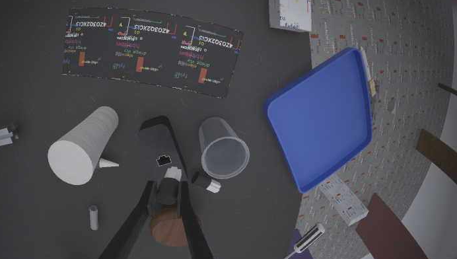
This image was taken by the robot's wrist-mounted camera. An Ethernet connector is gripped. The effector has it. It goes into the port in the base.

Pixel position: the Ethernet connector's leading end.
(174, 171)

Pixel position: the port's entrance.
(164, 161)

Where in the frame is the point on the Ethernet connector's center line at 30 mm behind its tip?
(166, 196)

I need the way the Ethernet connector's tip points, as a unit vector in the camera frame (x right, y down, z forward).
[0.17, -0.55, 0.82]

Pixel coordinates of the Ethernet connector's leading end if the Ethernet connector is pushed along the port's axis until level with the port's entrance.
(174, 159)

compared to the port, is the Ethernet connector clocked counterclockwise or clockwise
clockwise

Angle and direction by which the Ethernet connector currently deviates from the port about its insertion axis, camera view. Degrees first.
16.7° clockwise

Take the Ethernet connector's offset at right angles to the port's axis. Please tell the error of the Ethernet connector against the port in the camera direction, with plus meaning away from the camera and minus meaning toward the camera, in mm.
-2.1 mm

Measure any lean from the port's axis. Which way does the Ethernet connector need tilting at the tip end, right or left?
Left
